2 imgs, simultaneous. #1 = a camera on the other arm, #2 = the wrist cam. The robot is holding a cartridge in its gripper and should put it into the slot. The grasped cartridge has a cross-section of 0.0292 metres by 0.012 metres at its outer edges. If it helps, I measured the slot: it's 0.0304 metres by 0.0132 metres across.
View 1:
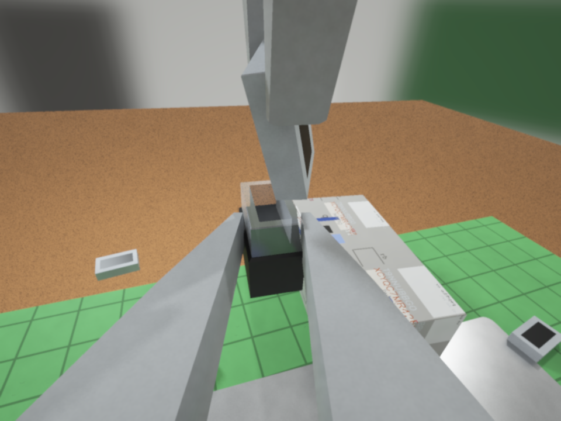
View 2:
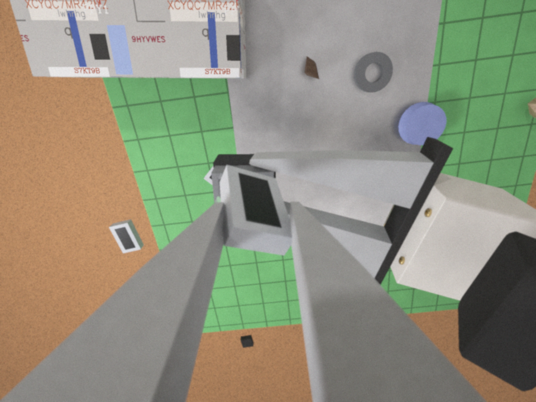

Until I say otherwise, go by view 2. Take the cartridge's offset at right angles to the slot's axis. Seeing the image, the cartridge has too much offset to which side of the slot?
The right
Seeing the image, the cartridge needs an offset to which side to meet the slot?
The left
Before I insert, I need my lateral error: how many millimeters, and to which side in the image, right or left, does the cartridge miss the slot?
1.7 mm, right
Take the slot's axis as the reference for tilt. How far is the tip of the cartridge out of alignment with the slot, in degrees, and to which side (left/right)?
12.5 degrees, left
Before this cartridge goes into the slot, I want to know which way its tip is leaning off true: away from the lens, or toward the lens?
Toward the lens
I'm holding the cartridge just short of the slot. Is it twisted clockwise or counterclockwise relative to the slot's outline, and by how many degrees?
Clockwise, 23.4 degrees.
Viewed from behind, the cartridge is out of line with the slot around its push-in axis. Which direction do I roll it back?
Counterclockwise
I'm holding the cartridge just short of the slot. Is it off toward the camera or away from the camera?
It's off toward the camera.
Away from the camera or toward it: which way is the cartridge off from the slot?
toward
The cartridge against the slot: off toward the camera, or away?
toward the camera
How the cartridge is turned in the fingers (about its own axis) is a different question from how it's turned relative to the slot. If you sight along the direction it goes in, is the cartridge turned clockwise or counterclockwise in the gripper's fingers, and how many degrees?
Clockwise, 24.6 degrees
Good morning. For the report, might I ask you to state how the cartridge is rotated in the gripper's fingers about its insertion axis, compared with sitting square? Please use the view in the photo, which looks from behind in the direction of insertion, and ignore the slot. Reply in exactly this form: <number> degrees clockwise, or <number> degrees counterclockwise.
24.6 degrees clockwise
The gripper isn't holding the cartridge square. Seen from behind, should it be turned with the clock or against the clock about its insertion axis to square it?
It should be turned against the clock.
